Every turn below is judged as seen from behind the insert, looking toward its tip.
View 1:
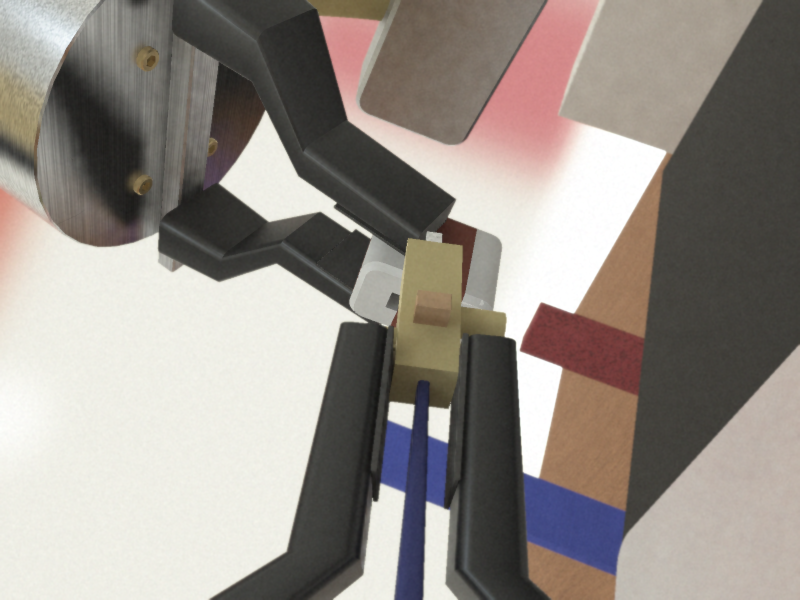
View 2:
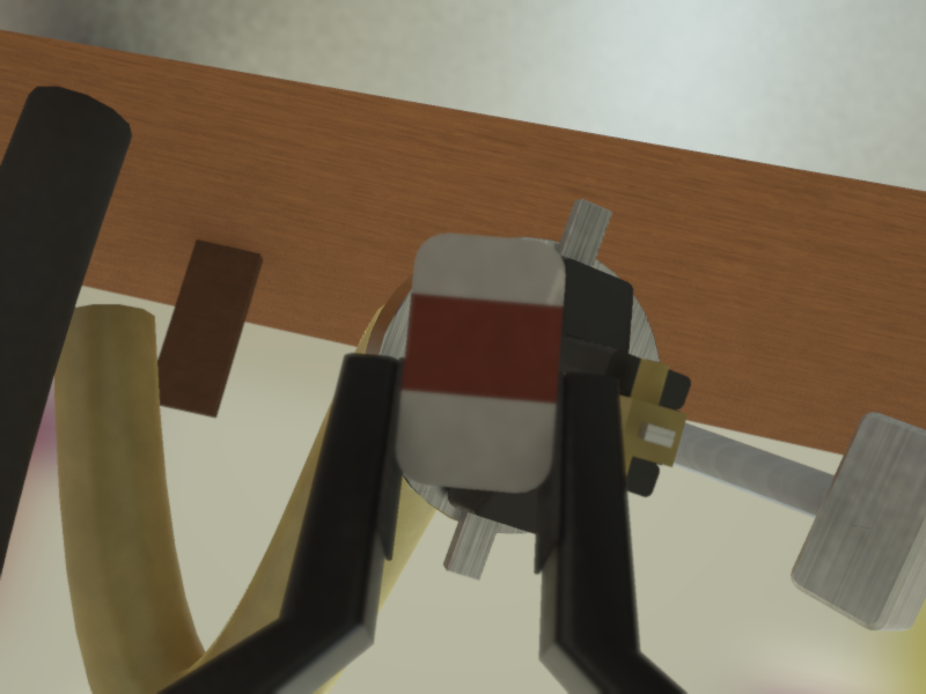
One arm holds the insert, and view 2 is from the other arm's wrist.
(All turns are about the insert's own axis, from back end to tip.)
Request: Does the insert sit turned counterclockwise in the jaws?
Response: No
